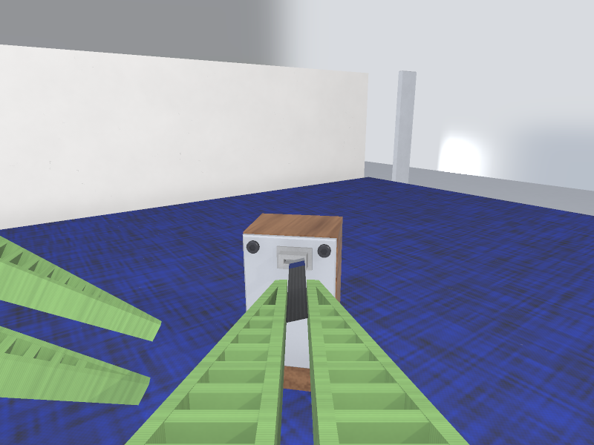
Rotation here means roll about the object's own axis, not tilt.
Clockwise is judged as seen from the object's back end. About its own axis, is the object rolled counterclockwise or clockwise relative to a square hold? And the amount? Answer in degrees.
Counterclockwise, 13°

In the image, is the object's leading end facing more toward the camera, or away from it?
Away
